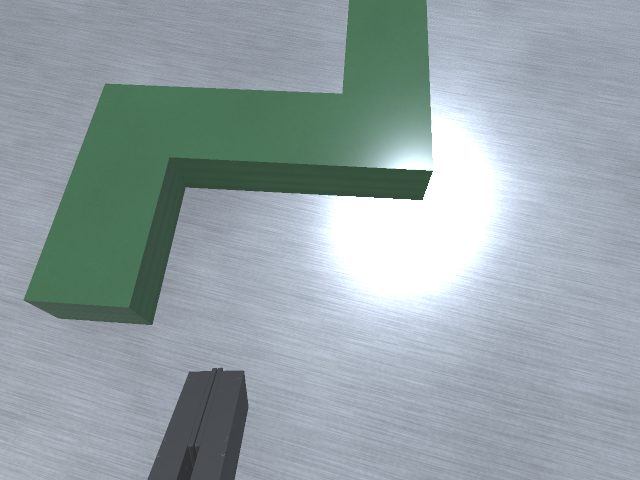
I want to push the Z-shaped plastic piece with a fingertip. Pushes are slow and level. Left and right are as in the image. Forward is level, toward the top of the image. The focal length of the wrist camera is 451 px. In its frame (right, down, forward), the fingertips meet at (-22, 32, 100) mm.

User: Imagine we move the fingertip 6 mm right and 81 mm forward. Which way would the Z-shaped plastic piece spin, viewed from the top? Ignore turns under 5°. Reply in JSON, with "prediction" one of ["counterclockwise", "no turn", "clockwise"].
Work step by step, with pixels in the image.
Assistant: The push goes from (220, 385) to (265, 103).
In the image, it goes mostly up.
The center of mass is at (262, 141). Projected to the push's height, it's at (261, 137).
The push's line passes through the center of mass.
Pushing up, through the center of mass, slides it with almost no turn.
Answer: {"prediction": "no turn"}

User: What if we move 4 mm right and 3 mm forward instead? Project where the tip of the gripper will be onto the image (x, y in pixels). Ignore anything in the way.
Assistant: (239, 370)

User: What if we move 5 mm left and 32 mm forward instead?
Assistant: (214, 253)

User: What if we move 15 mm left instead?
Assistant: (155, 385)
